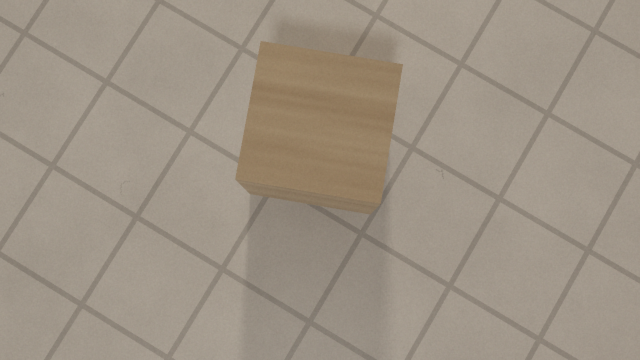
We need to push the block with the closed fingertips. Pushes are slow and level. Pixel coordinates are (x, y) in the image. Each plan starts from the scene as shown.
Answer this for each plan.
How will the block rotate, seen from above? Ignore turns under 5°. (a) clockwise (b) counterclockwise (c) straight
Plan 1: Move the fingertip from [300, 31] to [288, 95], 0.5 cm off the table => b
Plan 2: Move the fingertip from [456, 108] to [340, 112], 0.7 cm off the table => b
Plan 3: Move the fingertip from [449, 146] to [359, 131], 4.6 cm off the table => c
